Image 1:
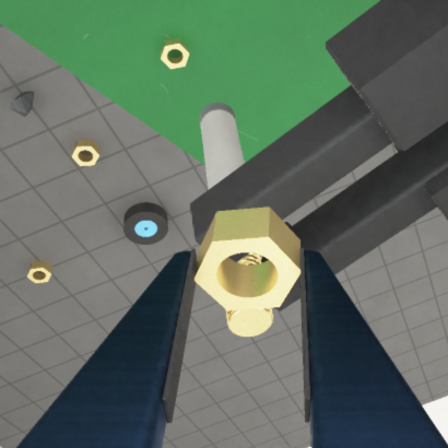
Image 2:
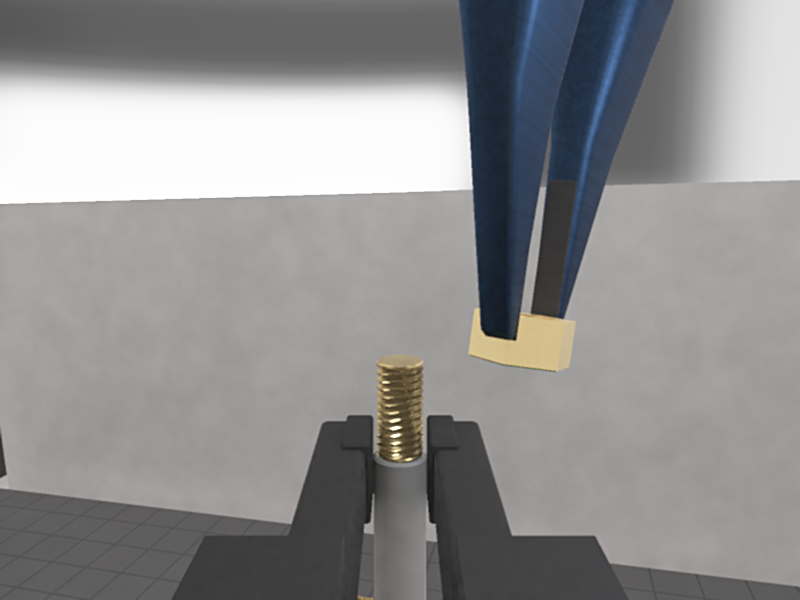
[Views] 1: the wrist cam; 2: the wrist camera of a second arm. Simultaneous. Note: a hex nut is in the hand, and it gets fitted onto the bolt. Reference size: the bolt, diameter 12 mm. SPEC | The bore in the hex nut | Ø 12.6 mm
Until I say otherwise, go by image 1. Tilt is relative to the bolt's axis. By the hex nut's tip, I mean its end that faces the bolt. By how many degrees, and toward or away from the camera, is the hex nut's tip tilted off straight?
3 degrees, away from the camera.
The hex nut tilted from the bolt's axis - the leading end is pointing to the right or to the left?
right
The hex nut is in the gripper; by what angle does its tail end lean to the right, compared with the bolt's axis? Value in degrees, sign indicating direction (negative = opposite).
-9
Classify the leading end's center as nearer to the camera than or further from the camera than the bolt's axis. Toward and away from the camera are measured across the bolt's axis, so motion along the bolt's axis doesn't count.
nearer
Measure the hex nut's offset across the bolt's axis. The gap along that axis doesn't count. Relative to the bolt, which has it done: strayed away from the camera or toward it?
toward
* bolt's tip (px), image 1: [250, 322]
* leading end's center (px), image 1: [249, 243]
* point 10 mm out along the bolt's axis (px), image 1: [255, 354]
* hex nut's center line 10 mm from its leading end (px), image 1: [247, 275]
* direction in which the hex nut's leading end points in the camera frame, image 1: [0.00, -0.57, 0.82]
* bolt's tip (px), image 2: [399, 360]
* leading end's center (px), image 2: [518, 361]
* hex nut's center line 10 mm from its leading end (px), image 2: [525, 316]
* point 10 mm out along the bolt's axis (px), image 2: [399, 320]
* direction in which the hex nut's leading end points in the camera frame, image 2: [-0.13, 0.99, 0.04]
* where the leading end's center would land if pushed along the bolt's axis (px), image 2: [518, 381]
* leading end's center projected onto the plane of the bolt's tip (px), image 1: [247, 230]
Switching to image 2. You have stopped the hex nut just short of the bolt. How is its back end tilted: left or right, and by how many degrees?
Right, 7°
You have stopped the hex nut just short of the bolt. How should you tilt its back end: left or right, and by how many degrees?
Left, 7°
